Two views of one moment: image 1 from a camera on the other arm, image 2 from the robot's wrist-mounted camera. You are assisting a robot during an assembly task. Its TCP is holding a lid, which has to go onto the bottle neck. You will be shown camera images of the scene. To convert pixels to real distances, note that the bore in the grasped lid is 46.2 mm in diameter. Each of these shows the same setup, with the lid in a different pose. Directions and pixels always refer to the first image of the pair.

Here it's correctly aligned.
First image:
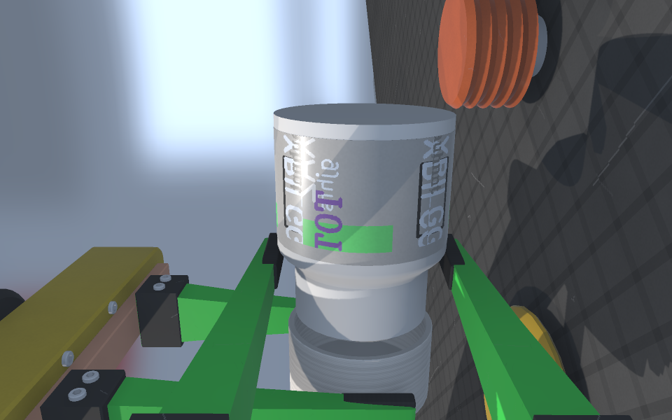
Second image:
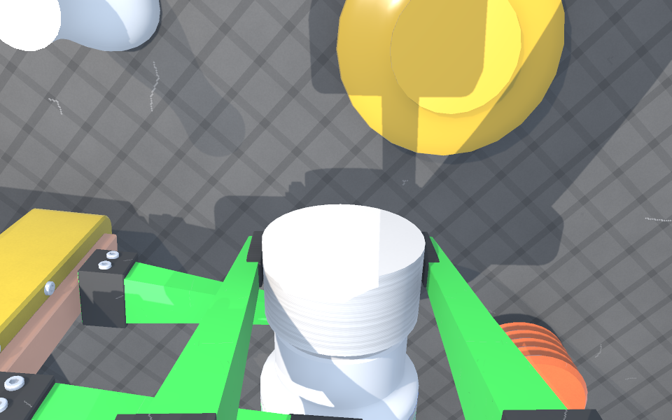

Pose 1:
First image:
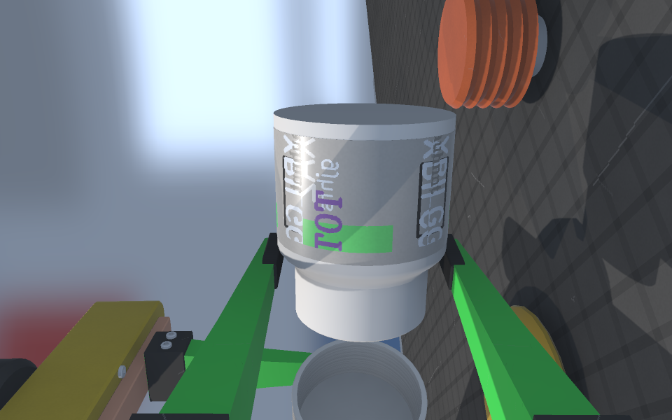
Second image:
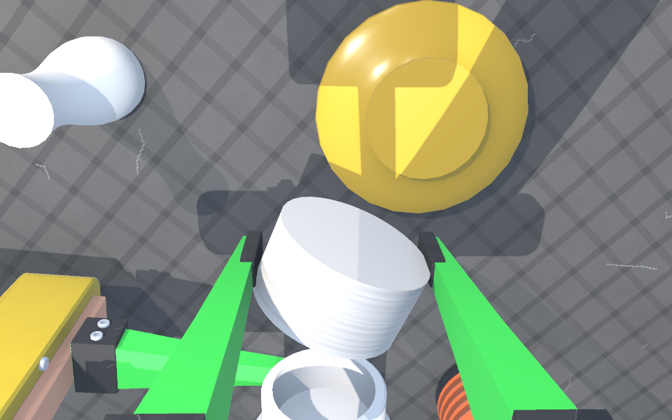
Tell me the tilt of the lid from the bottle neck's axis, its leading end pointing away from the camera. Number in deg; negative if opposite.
-21
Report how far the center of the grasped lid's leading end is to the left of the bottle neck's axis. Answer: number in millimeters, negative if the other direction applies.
0
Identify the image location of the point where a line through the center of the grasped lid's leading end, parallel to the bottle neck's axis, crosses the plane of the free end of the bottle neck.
(361, 308)

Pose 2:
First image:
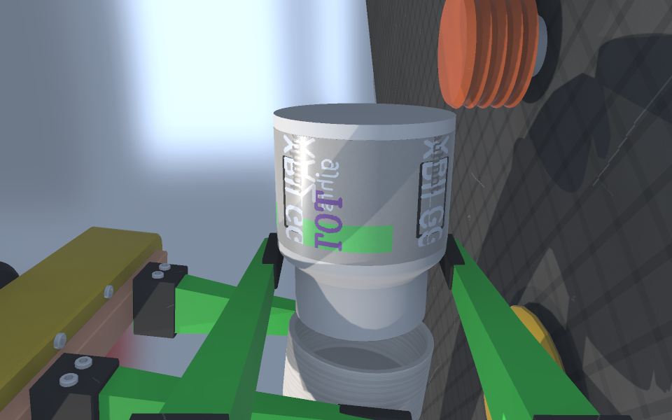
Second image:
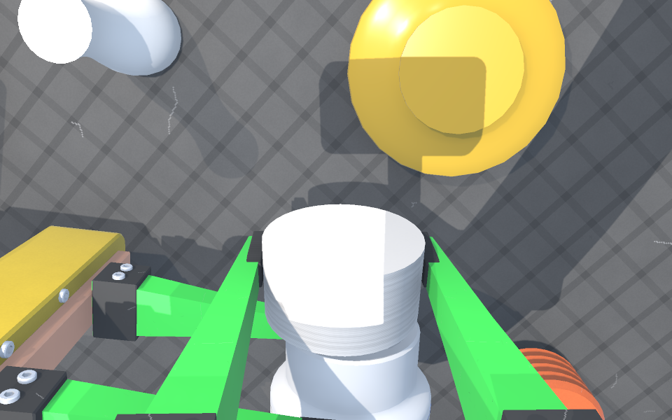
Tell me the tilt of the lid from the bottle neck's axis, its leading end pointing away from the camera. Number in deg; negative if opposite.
0
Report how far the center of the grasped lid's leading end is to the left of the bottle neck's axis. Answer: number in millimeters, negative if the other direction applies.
-1
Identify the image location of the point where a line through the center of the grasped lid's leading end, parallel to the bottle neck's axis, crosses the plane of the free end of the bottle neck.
(361, 313)

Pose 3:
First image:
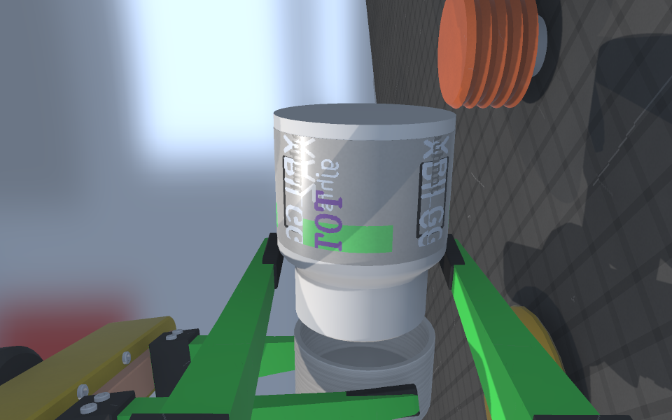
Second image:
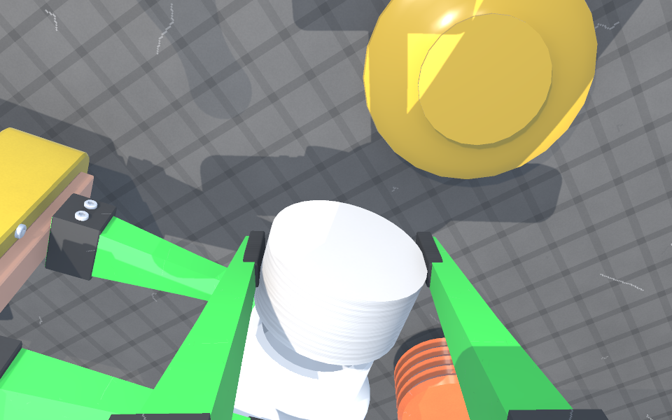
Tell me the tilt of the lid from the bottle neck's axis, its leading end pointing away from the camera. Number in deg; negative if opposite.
0
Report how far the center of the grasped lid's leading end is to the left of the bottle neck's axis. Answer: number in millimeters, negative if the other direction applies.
-2
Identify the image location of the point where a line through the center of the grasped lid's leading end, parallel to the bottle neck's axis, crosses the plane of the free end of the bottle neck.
(364, 305)
